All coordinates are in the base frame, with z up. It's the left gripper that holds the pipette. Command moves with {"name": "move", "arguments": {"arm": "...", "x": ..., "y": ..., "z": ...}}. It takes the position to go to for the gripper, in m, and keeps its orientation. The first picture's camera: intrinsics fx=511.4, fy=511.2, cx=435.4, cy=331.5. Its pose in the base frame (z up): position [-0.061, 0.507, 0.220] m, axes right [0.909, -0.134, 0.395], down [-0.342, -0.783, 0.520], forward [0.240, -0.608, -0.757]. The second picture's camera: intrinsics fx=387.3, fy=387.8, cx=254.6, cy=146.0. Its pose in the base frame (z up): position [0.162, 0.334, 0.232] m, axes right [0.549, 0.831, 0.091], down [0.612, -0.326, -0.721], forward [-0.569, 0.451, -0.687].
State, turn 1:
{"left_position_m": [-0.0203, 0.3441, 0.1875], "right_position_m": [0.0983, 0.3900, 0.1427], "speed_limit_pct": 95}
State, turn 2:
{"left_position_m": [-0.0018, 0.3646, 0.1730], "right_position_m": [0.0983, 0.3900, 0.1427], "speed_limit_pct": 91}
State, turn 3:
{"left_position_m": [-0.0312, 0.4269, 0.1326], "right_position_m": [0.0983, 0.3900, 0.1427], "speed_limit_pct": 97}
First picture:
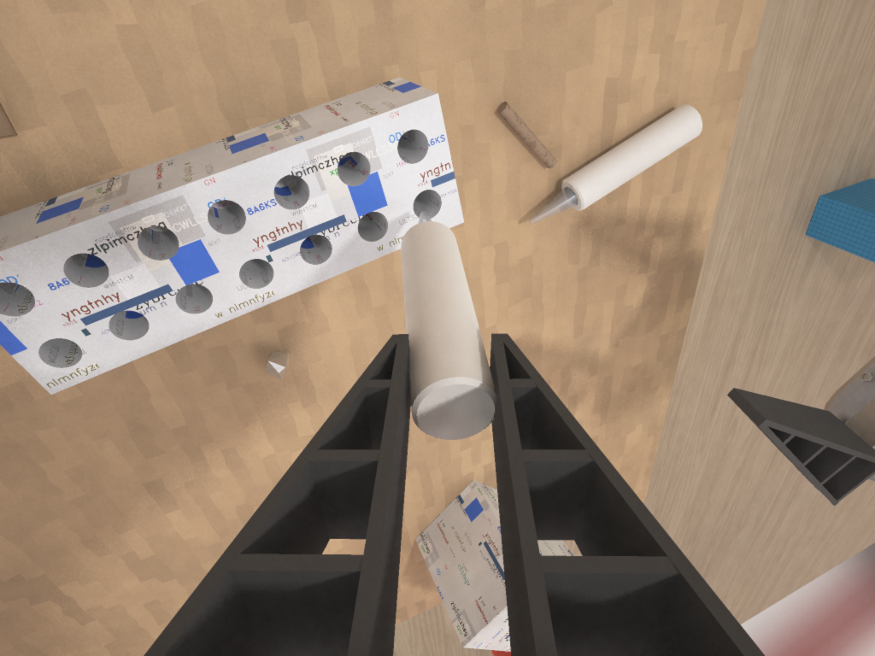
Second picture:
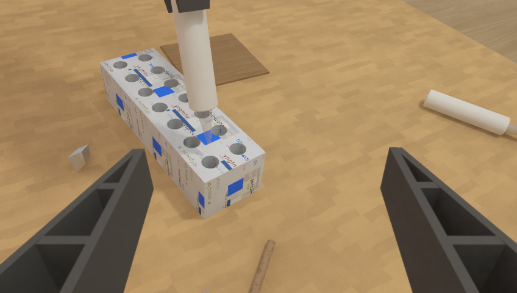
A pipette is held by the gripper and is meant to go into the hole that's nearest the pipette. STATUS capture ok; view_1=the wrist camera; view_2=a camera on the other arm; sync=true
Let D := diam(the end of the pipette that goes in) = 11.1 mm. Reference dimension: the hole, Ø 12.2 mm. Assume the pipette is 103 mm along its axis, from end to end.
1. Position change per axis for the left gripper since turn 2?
[-0.0294, 0.0623, -0.0404]

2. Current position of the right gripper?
[0.0983, 0.3900, 0.1427]
